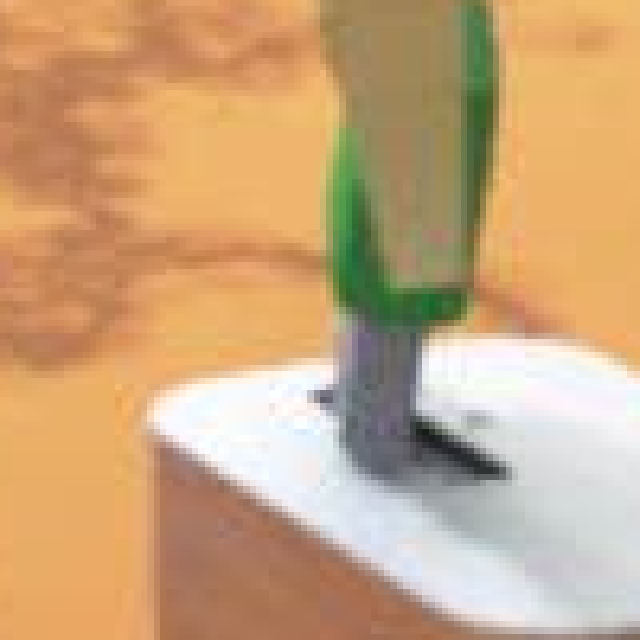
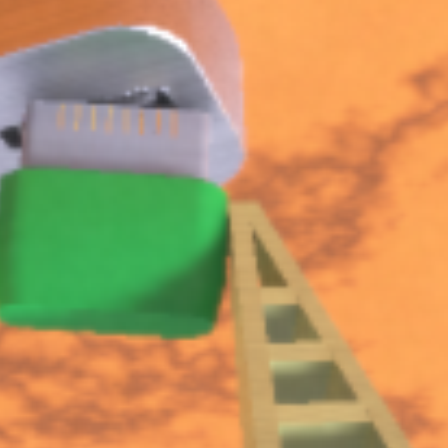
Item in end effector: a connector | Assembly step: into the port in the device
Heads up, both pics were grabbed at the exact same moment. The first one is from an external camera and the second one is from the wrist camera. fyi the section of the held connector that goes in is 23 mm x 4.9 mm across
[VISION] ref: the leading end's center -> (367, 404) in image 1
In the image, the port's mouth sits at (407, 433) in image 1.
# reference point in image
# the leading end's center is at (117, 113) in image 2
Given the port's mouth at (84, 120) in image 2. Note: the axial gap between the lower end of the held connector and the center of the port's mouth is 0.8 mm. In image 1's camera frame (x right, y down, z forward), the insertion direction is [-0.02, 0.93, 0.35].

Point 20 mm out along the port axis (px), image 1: (408, 156)
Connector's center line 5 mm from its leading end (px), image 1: (379, 337)
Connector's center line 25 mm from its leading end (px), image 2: (105, 303)
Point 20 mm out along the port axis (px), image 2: (78, 254)
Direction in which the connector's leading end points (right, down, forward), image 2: [0.07, -0.88, 0.47]
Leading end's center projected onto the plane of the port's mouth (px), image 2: (118, 108)
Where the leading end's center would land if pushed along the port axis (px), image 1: (367, 415)

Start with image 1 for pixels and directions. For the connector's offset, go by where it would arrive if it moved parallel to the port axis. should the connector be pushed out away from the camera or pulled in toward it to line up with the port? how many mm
pulled in toward the camera, 4.0 mm

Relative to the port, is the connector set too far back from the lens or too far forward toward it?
Too far back from the lens, 4.0 mm.

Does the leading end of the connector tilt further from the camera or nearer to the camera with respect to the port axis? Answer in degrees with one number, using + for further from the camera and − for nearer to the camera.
+1

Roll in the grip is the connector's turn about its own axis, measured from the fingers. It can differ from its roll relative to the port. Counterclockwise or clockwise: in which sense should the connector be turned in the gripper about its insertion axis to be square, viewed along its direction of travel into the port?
Counterclockwise

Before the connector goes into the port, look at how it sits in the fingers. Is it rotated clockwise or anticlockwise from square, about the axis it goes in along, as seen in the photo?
It's rotated clockwise from square.

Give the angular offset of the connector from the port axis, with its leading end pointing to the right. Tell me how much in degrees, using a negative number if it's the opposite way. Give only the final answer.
-10

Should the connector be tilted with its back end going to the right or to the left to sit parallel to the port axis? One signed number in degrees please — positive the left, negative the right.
+10

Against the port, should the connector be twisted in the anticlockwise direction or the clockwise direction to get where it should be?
anticlockwise

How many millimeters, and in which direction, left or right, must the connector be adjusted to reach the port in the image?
2.8 mm, right
